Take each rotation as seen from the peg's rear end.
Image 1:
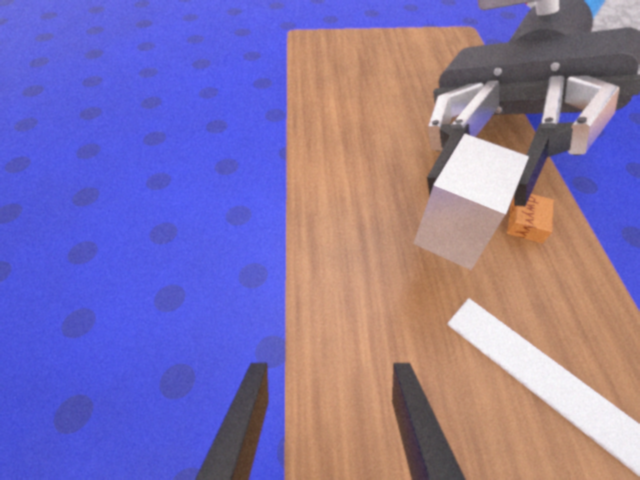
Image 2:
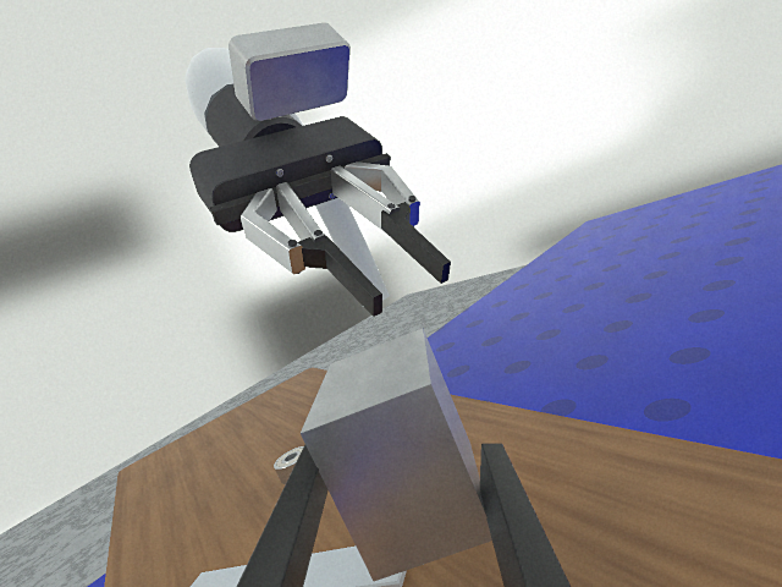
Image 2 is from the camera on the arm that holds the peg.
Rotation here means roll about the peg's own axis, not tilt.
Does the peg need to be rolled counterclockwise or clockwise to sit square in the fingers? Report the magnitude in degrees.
Clockwise, 22.1°
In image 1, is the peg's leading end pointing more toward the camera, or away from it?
Toward
